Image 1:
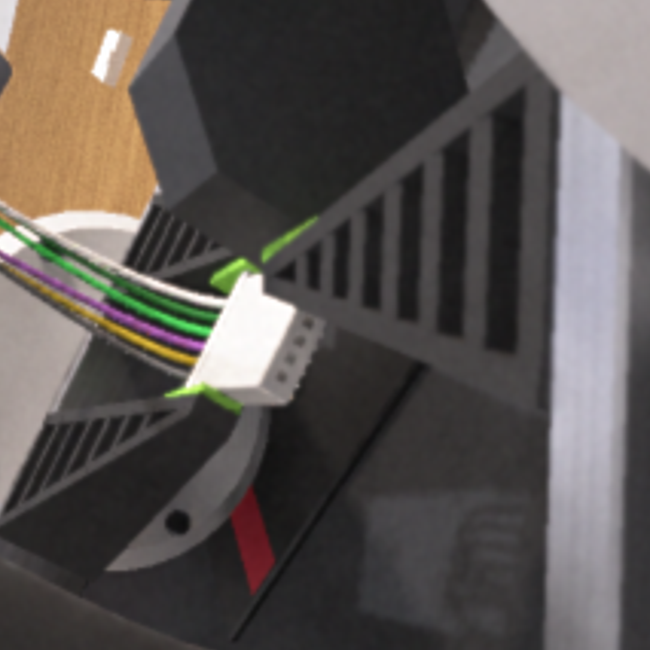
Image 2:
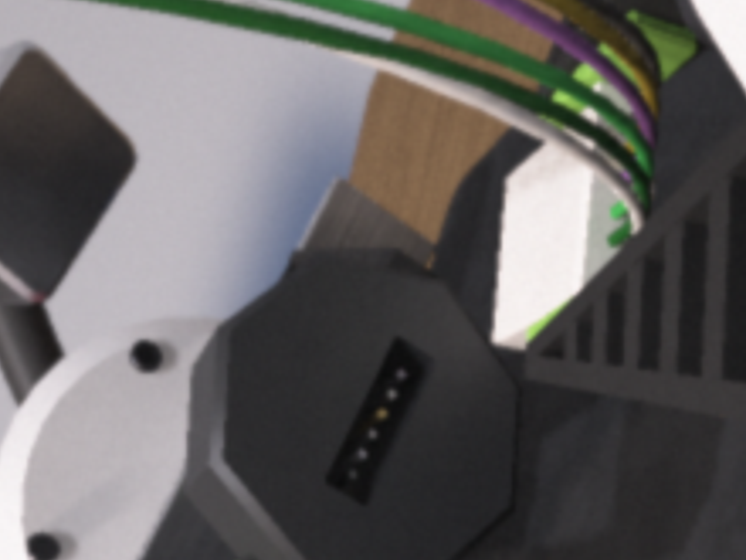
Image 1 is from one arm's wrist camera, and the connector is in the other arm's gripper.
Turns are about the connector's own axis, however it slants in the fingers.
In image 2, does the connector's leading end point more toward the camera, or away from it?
Away
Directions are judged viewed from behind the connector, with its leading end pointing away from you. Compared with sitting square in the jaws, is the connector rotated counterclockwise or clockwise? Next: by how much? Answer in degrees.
0 degrees
